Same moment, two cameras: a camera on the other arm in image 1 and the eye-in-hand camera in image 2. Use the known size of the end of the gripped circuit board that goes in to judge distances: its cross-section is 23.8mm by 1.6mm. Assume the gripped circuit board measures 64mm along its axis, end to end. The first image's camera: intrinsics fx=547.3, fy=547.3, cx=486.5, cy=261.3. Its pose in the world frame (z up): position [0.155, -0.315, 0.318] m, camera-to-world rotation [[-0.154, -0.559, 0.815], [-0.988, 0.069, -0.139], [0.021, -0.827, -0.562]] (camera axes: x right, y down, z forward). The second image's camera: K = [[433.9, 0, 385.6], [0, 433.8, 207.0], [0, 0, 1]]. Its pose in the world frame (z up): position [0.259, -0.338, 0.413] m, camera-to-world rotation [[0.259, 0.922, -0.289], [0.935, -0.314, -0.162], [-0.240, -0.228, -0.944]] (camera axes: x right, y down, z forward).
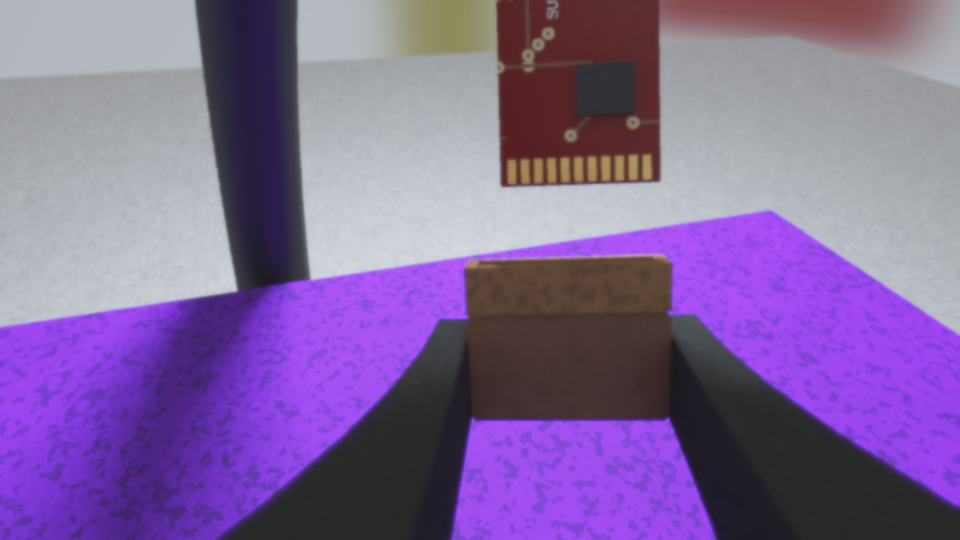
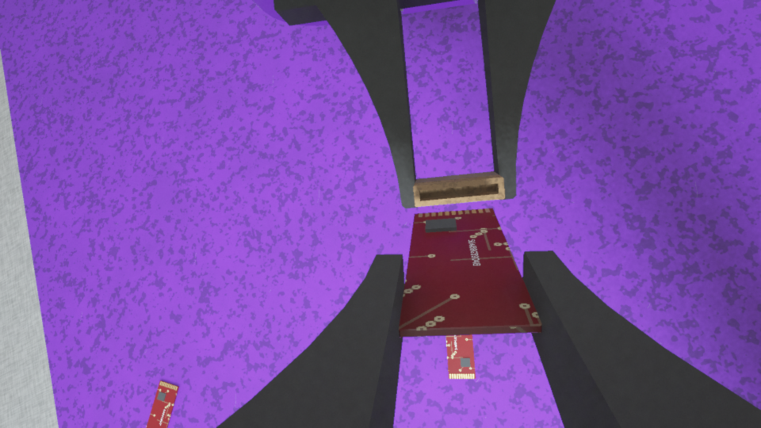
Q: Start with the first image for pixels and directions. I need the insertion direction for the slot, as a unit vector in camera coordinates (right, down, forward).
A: [0.04, 0.98, 0.18]
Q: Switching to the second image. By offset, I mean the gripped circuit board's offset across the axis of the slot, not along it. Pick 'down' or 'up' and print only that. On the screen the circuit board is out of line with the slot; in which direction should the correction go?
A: up
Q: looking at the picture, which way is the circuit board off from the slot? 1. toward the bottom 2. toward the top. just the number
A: 1
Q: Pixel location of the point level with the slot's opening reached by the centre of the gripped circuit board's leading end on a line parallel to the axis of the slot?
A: (452, 207)
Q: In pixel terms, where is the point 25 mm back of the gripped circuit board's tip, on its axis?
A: (457, 244)
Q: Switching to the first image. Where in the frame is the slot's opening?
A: (565, 260)
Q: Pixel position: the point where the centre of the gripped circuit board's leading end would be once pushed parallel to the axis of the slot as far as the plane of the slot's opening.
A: (580, 254)
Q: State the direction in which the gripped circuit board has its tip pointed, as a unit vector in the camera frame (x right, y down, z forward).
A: [0.02, 1.00, 0.04]
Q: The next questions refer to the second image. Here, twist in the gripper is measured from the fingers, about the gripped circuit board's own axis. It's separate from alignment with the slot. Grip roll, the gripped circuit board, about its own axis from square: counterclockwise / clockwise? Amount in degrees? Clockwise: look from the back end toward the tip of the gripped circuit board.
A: 2 deg counterclockwise
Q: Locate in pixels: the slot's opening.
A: (458, 192)
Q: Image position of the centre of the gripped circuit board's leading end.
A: (453, 213)
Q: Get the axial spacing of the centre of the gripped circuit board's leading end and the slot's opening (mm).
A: 10.7
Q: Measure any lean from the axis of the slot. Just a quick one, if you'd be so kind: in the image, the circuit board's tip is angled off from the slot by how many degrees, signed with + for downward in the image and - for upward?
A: -8°
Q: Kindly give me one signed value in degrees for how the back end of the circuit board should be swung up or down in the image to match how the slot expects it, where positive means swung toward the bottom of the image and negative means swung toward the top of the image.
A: -8°
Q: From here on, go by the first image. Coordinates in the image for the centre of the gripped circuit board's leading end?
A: (579, 184)
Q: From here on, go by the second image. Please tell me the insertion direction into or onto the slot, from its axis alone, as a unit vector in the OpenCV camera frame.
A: [0.11, -0.17, 0.98]
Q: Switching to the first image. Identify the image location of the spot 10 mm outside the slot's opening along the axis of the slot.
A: (563, 192)
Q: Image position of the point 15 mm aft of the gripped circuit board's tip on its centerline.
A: (577, 84)
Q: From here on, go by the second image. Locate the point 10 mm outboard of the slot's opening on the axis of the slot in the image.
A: (460, 196)
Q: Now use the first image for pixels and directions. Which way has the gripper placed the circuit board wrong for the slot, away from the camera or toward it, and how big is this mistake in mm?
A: Away from the camera, 4.9 mm.
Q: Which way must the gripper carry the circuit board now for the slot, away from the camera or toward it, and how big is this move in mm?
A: Toward the camera, 4.9 mm.
